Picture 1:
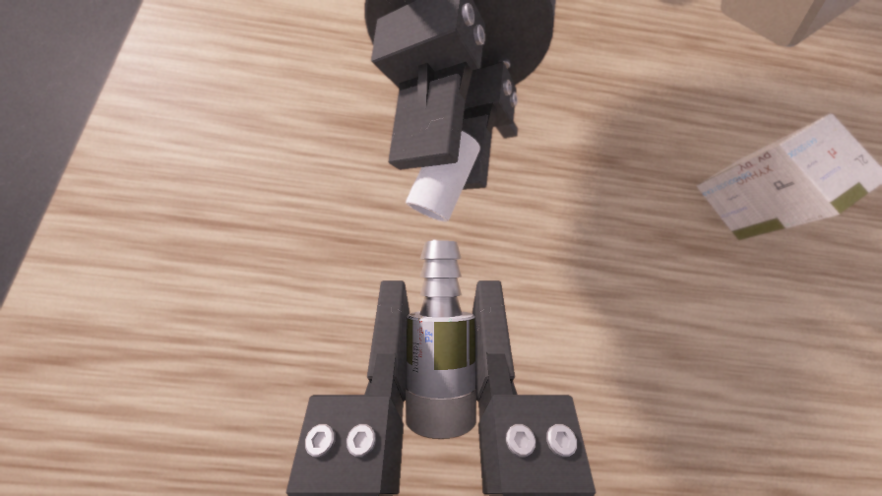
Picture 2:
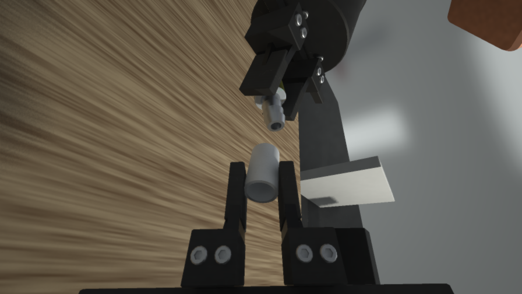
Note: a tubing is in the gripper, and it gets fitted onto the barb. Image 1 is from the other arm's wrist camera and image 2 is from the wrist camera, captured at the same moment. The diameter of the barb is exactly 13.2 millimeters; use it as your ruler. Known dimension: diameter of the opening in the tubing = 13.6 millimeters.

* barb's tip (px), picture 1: (441, 242)
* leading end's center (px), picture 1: (426, 212)
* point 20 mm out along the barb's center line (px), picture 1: (441, 180)
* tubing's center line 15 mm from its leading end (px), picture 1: (443, 175)
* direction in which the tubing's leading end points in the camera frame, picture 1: [-0.40, 0.91, -0.07]
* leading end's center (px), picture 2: (265, 153)
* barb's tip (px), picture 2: (276, 126)
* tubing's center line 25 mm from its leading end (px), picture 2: (261, 185)
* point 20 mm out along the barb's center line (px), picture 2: (282, 155)
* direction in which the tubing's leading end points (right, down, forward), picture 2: [0.10, -0.60, 0.80]
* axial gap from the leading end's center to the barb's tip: 11.9 mm
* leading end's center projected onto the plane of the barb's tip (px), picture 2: (263, 138)
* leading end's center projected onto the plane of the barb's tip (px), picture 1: (426, 245)
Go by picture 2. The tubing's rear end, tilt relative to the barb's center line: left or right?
left
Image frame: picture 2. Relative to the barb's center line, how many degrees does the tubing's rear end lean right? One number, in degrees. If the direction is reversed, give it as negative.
-9
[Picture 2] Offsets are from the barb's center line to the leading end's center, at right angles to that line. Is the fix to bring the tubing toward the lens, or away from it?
Toward the lens, 9.4 mm.
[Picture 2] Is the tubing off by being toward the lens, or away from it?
Away from the lens, 9.4 mm.
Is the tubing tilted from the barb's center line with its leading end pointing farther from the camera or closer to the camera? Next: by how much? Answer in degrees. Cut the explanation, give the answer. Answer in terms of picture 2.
farther, 22°
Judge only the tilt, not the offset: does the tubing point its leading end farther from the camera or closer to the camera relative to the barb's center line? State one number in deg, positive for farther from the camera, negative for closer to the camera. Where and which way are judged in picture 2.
22
